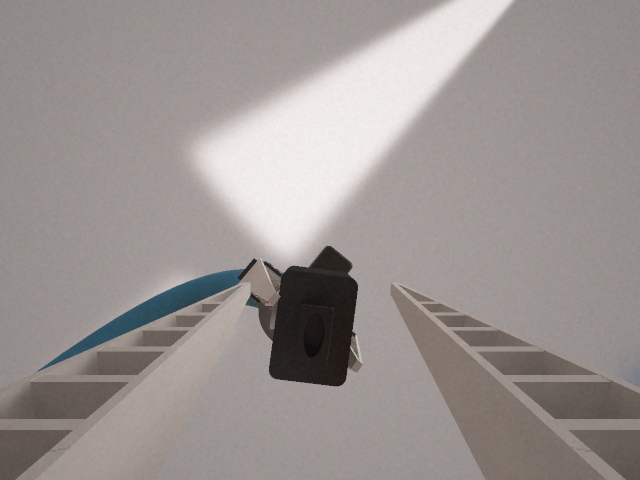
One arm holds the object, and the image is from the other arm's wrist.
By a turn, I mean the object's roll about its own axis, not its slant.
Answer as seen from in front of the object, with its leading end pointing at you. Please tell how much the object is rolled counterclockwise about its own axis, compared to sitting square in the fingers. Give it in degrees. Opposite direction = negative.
31
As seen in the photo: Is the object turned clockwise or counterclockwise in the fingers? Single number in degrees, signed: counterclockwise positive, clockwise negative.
31
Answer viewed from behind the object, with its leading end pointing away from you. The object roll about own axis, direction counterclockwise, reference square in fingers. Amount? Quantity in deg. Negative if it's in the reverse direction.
-31
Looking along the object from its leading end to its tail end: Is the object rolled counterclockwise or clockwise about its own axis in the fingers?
Counterclockwise
